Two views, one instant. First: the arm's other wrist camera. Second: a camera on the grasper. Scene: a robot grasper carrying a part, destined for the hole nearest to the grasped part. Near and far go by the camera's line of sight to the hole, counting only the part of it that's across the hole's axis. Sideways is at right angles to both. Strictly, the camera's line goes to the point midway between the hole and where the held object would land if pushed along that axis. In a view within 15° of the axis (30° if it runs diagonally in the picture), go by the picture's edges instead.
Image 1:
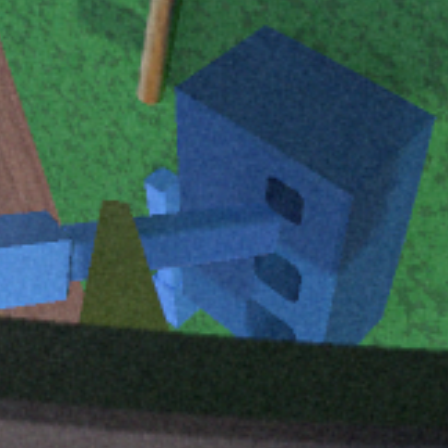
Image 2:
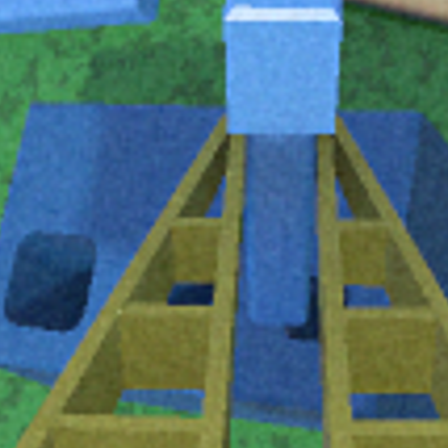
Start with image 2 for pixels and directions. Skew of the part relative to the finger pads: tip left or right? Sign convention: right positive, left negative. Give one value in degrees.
0
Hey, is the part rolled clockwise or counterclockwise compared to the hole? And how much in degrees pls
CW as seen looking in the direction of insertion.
Counterclockwise, 14 deg
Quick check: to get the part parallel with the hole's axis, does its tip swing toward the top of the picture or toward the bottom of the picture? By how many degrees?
Up, 16 deg
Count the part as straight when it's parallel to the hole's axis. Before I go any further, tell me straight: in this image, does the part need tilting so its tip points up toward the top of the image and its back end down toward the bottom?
Yes
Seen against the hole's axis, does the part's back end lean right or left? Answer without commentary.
Right
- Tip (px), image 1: (267, 227)
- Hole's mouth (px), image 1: (284, 200)
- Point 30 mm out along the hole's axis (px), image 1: (187, 284)
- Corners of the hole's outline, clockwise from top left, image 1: (267, 172), (304, 196), (300, 228), (265, 204)
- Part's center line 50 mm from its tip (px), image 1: (46, 255)
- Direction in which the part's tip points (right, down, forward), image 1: [0.91, -0.10, 0.40]
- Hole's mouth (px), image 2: (316, 309)
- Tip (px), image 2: (278, 299)
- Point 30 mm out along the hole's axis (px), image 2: (234, 258)
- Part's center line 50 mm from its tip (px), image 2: (282, 82)
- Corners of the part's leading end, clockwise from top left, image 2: (250, 273), (308, 274), (308, 325), (248, 324)
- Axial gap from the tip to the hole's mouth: 5.5 mm
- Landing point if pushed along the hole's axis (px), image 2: (292, 307)
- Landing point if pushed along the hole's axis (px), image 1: (283, 213)
